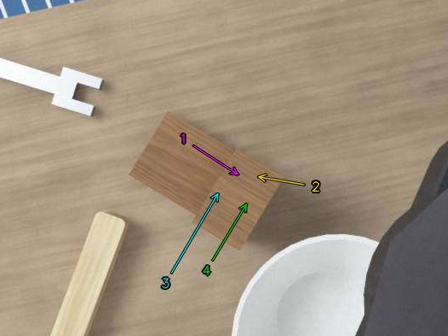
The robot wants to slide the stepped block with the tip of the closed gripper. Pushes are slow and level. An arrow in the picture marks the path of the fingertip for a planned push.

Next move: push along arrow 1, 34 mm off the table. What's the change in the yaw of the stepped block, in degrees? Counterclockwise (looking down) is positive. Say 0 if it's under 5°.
-10
